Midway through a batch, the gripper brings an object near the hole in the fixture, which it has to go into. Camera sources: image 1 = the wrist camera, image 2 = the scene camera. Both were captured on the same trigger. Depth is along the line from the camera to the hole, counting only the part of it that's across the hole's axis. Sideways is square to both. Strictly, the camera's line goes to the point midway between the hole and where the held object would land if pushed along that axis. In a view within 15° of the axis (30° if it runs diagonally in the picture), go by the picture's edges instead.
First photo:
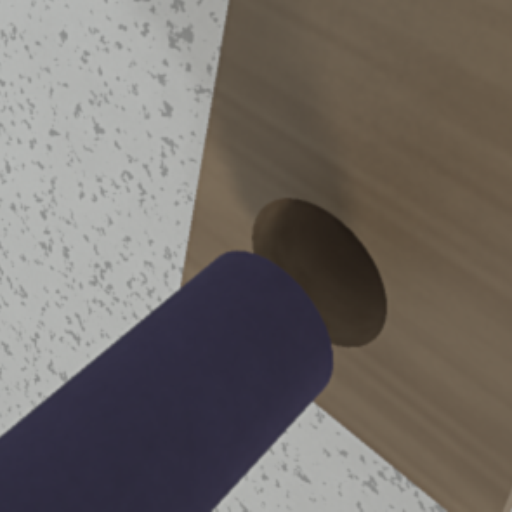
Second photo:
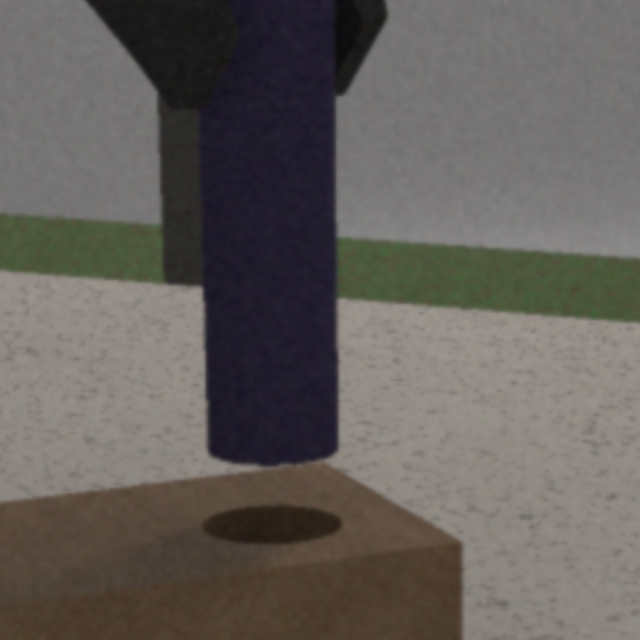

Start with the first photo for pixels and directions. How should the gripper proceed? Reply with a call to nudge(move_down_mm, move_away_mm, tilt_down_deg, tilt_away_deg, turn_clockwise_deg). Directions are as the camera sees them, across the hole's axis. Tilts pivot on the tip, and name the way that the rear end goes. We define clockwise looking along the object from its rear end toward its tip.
nudge(-0.3, -0.3, 0, 0, 0)
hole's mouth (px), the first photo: [316, 272]
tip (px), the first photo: [266, 323]
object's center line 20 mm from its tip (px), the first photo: [105, 476]
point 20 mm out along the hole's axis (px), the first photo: [173, 406]
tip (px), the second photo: [273, 449]
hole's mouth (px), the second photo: [271, 524]
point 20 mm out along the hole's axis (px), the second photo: [267, 329]
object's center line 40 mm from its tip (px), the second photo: [265, 41]
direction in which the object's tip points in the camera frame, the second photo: [0.02, 0.95, 0.32]
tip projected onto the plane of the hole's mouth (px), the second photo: [274, 523]
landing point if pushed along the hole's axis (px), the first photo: [316, 276]

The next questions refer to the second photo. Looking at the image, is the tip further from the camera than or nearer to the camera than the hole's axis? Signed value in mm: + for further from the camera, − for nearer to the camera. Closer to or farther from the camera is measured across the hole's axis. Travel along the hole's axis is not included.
0.3

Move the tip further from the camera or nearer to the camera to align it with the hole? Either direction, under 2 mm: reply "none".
none
